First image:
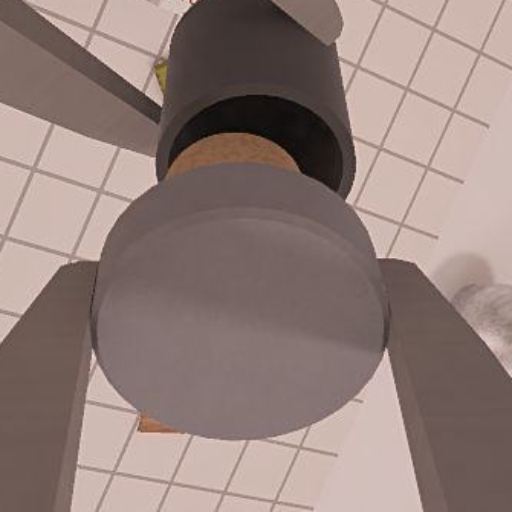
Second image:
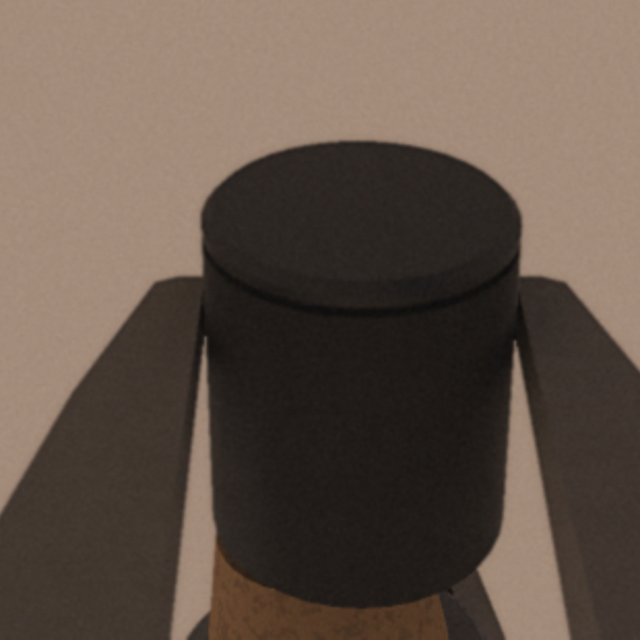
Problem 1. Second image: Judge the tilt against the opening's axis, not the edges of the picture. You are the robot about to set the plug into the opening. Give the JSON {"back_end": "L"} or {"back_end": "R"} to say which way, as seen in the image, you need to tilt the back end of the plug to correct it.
{"back_end": "L"}
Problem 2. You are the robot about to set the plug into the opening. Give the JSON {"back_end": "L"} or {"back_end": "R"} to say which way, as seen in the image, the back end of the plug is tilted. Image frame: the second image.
{"back_end": "R"}
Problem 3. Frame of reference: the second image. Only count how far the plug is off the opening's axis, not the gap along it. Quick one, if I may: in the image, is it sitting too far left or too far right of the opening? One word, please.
left
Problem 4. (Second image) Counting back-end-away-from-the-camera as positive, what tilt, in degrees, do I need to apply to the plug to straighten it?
1.9 degrees
